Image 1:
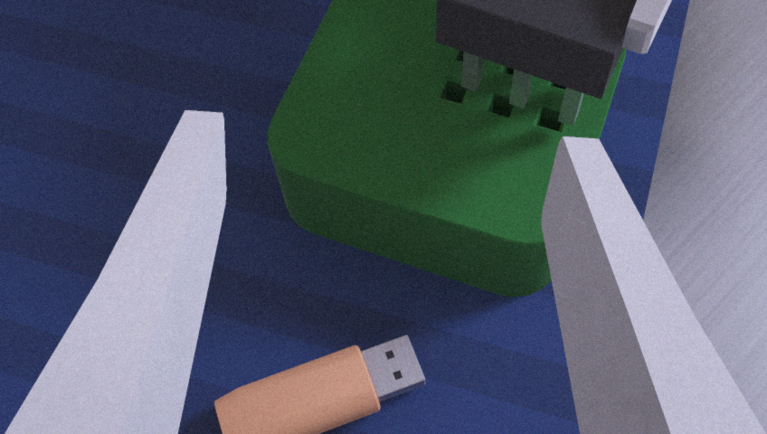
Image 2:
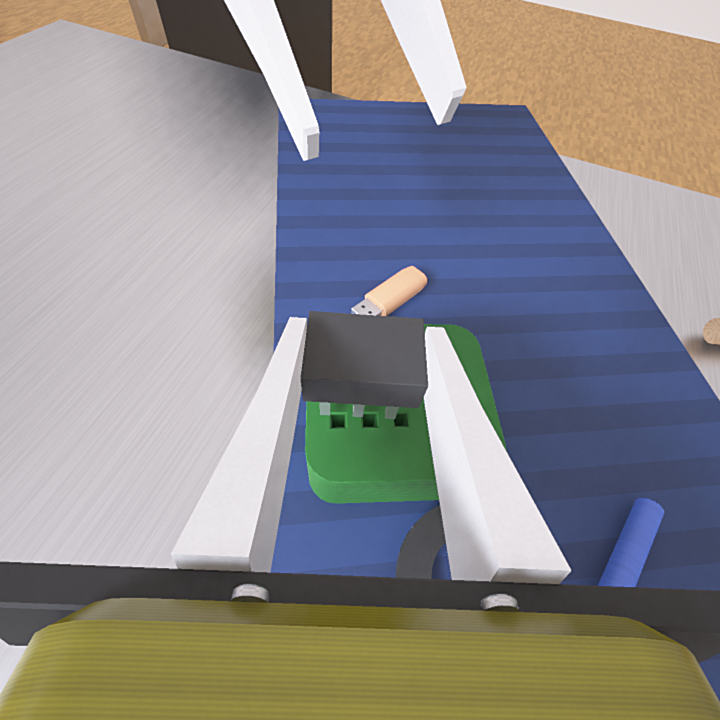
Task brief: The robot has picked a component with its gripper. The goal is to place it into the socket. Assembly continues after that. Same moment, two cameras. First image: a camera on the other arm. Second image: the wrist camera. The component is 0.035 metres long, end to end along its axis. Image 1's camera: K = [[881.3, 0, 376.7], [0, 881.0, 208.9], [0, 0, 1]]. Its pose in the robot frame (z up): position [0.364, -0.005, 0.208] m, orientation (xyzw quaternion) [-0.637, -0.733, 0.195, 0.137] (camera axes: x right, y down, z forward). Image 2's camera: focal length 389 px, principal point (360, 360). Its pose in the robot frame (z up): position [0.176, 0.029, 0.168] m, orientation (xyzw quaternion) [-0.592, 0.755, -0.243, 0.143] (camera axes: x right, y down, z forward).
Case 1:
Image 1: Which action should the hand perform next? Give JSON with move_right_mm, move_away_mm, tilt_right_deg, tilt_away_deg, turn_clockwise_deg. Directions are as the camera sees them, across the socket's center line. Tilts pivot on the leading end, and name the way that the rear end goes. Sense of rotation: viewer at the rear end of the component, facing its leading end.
{"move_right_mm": -4.3, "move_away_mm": 1.7, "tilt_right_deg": 0, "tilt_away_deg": 0, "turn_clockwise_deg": -5}
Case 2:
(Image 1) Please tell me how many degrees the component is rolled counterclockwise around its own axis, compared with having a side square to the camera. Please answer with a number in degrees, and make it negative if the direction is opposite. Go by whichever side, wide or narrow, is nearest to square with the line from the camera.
-13
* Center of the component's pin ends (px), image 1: (528, 80)
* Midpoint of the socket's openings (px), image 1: (509, 84)
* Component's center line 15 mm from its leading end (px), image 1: (535, 40)
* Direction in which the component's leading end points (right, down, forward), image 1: [0.05, 0.46, 0.89]
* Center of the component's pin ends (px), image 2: (358, 397)
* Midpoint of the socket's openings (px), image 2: (369, 405)
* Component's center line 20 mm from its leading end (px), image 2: (362, 370)
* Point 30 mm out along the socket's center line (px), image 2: (377, 364)
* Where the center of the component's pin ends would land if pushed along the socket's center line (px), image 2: (357, 403)
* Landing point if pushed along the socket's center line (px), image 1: (526, 92)
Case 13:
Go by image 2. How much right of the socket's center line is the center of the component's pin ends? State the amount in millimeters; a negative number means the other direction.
-4.6
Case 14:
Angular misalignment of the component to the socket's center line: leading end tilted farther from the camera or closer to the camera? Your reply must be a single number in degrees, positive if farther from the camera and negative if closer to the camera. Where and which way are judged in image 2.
0
